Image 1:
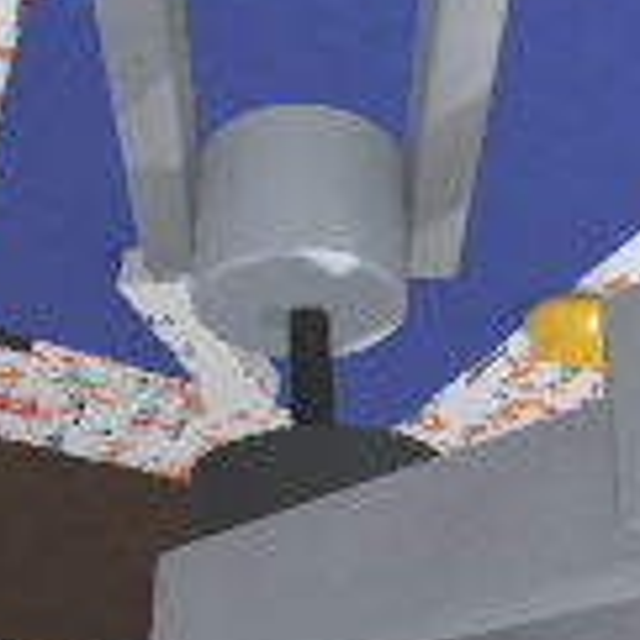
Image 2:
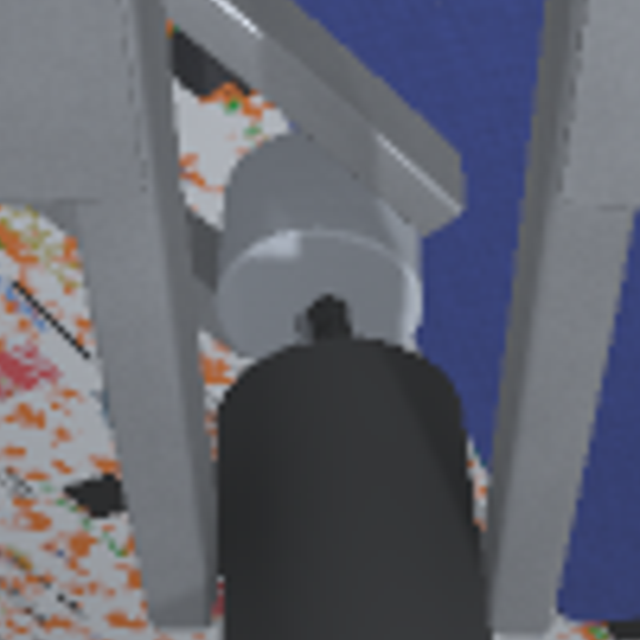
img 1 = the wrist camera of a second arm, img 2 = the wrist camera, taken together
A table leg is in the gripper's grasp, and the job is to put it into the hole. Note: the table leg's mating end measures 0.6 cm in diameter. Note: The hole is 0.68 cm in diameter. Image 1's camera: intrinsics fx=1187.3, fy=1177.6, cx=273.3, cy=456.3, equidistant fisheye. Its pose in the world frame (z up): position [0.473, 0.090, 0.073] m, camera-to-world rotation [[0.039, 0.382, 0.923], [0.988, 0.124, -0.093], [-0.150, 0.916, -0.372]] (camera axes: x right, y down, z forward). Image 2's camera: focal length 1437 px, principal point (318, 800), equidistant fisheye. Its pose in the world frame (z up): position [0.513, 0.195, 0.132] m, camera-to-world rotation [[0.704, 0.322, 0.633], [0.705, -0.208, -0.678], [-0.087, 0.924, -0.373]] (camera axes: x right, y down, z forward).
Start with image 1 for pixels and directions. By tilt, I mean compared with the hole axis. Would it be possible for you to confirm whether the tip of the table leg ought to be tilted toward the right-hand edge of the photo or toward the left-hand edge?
It ought to be tilted toward the right-hand edge.

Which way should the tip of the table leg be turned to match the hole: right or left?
Right

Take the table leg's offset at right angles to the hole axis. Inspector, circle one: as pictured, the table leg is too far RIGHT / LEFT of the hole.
Right

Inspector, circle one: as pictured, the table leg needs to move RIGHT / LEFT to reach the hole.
Left

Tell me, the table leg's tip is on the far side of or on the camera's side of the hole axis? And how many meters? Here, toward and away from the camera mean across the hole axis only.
Camera's side, 0.0013 m

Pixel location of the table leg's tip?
(308, 315)

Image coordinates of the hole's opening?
(282, 317)

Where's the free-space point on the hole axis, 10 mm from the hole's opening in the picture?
(281, 381)

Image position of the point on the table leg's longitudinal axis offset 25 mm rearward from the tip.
(316, 484)

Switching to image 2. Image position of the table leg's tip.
(328, 309)

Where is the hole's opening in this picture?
(316, 324)

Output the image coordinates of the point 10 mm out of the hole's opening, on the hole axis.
(315, 373)

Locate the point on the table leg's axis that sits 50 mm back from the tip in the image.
(352, 584)

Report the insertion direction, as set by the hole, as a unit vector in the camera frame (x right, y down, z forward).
[0.00, -0.89, 0.46]

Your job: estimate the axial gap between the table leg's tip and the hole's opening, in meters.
0.0003 m

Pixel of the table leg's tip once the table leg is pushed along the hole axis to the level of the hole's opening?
(328, 308)

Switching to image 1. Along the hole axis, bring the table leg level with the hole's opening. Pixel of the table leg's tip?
(308, 313)
